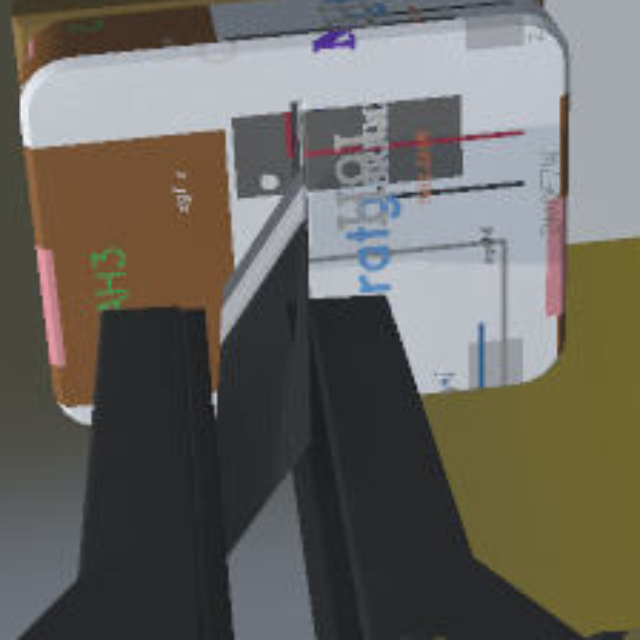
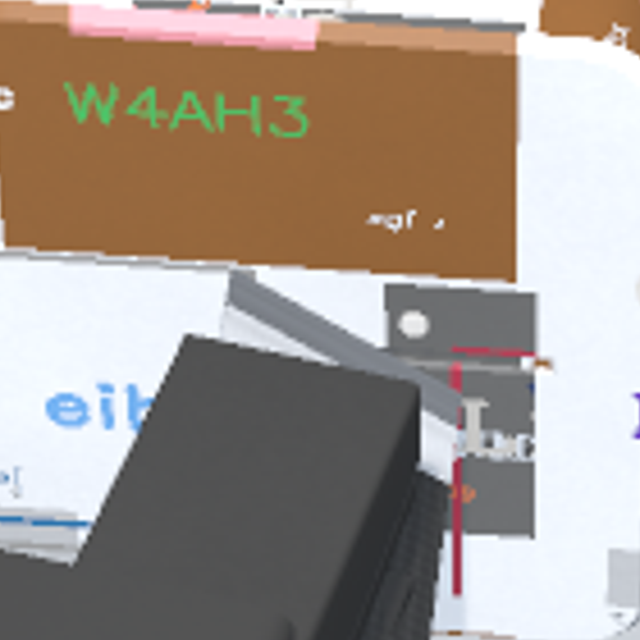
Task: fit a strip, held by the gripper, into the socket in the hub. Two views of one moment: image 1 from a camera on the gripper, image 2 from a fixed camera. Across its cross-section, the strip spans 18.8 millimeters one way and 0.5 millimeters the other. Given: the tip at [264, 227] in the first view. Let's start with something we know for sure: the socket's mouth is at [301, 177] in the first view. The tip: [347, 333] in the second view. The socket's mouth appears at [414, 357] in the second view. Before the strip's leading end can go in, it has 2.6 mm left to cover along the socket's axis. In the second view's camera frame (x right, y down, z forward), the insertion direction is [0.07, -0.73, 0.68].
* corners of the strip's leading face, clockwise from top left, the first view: [301, 166], [305, 168], [228, 286], [225, 284]
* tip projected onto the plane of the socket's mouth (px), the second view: [351, 306]
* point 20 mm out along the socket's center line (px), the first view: [333, 287]
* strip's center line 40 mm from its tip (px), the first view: [257, 497]
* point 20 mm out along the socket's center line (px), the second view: [384, 571]
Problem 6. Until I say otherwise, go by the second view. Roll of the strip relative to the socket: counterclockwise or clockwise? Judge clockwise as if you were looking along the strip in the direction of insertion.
clockwise
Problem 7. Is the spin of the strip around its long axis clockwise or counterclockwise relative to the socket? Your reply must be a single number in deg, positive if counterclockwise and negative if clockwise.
-32
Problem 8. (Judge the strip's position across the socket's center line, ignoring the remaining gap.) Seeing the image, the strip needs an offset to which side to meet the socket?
The right
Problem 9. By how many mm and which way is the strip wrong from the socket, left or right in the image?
5 mm left
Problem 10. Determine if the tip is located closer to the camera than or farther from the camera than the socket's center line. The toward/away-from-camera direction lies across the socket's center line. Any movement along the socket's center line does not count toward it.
closer
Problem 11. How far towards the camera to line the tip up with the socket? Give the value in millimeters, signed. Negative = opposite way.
-4
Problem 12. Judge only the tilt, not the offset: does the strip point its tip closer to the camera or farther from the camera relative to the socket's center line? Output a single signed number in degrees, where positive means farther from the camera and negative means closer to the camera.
9
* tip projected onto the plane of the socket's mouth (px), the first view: [261, 214]
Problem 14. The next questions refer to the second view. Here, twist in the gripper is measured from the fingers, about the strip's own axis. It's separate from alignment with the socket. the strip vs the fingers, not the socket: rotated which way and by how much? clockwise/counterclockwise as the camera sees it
clockwise, 30°
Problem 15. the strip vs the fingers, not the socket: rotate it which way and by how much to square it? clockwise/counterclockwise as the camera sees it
counterclockwise, 30°
